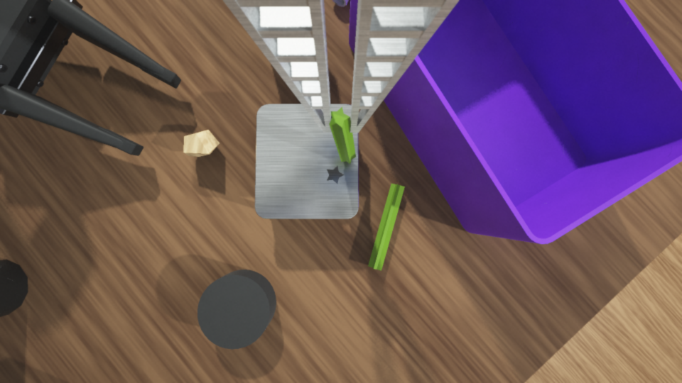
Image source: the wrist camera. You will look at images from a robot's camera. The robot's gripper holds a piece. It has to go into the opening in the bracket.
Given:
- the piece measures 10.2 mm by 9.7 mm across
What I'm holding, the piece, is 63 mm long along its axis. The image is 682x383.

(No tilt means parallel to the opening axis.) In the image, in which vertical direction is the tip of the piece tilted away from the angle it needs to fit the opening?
Down
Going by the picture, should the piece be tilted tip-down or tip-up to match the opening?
tip-up
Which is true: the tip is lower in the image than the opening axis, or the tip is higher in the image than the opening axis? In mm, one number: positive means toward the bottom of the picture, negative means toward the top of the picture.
-11.1
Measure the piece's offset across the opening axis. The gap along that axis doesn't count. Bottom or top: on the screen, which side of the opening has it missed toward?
top
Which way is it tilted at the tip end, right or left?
right
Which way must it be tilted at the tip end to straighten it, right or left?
left
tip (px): (347,157)
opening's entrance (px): (334,174)
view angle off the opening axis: 7°
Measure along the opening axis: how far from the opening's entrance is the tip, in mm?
Unclear from nearly end-on: roughly 1 to 22 mm. A look from the side would help.
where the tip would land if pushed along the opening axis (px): (347,158)
